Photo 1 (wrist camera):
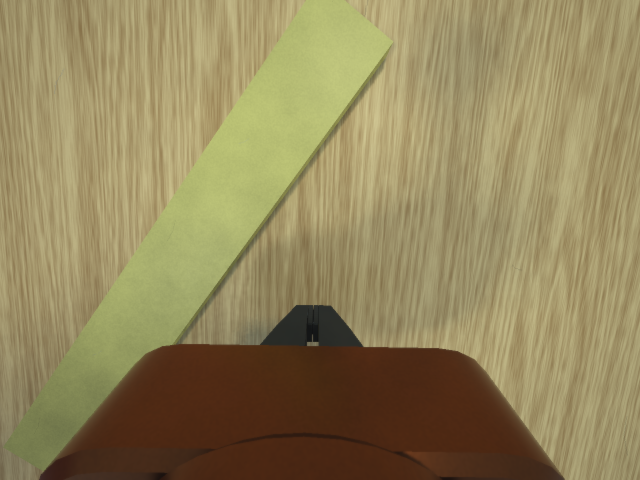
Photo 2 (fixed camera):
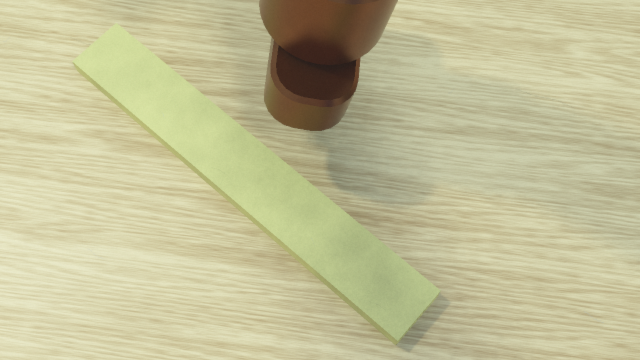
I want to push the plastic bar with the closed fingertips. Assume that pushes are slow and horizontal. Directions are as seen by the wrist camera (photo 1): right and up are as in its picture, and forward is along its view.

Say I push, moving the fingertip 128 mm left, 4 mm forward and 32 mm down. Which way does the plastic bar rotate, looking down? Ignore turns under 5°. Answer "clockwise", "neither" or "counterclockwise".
clockwise

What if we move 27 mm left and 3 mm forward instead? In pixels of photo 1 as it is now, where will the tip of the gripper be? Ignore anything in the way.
[257, 311]

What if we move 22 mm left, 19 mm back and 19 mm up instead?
[259, 279]

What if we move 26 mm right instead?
[368, 313]

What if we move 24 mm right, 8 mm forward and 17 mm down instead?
[361, 344]

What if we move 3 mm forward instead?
[313, 312]
